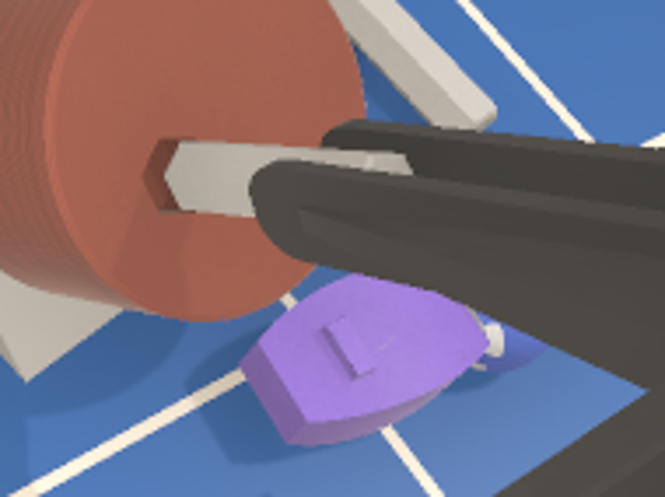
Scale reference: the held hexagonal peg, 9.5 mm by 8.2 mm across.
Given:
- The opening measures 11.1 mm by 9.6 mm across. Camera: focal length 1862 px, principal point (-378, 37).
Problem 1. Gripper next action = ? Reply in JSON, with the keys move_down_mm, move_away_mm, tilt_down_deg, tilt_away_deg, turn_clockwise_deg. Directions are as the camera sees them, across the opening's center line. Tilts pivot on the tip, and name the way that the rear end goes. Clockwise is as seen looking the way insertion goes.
{"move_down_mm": 0.3, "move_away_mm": 0.0, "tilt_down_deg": 0, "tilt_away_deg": 0, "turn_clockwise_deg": 0}
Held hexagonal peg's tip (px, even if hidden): (193, 175)
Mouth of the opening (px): (177, 175)
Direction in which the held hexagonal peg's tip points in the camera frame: [-0.35, 0.01, 0.94]
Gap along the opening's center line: 3 mm
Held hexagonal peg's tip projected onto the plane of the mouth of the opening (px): (177, 173)
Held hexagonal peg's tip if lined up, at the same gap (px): (193, 177)
